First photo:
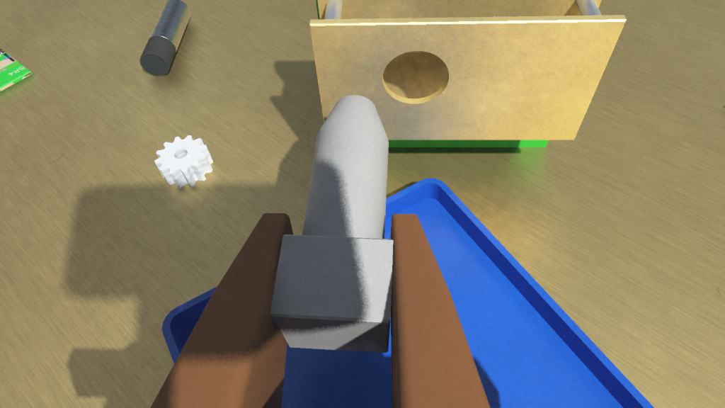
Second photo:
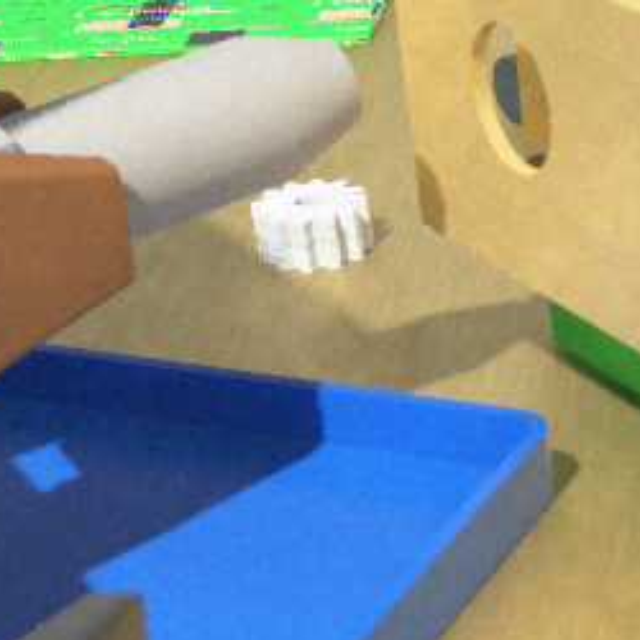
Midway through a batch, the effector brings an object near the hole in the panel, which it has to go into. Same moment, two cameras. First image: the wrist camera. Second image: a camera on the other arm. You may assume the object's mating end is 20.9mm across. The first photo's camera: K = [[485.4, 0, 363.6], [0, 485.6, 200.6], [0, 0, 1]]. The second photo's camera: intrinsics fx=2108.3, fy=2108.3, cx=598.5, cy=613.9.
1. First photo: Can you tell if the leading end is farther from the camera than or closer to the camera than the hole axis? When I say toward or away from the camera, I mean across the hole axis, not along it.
Closer
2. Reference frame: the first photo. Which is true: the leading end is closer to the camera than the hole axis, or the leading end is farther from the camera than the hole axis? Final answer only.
Closer
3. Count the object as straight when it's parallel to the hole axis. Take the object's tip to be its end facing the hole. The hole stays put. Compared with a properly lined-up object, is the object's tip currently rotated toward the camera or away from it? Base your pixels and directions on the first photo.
The tip is rotated 5.3° toward the camera.
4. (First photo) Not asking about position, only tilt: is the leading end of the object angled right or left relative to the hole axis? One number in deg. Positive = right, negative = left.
1.6
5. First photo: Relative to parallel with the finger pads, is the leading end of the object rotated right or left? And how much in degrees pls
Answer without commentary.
Right, 2.5°
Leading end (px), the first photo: (355, 109)
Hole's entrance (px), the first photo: (415, 78)
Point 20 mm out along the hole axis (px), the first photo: (417, 122)
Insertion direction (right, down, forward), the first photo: [0.04, -0.80, 0.60]
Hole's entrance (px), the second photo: (509, 99)
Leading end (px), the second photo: (340, 81)
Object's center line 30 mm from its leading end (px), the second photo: (148, 151)
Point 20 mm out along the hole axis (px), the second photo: (385, 135)
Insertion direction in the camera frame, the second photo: [0.83, -0.35, 0.43]
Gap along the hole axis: 17 mm
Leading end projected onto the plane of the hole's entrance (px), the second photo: (442, 53)
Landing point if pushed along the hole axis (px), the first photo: (358, 73)
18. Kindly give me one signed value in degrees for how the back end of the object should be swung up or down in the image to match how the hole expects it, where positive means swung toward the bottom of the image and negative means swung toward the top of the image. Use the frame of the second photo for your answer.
-4.4°
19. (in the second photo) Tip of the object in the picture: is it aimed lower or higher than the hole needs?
higher
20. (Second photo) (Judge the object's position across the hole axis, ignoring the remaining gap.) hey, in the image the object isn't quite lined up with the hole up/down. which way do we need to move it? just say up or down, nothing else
down
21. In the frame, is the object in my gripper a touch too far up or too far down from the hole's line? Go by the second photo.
up
